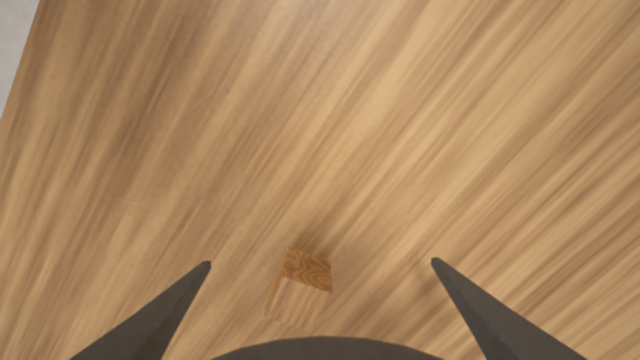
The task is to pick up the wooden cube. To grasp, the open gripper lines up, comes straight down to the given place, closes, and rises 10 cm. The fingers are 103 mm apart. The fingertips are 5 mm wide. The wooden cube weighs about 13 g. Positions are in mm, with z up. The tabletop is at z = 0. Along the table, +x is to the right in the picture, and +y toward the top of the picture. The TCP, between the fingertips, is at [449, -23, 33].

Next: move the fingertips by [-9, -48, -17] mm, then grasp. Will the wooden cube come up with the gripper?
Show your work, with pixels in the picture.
Open fingertips: [218, 316] and [394, 314]
Their height above the table: 16 mm
Way in: clear.
The fingers overlap it by 11 mm from their tips.
They only catch its edge, so the first finger pushes it aside.
Answer: No

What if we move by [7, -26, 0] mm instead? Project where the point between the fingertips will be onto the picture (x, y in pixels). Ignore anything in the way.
[334, 306]

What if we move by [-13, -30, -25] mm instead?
[298, 279]
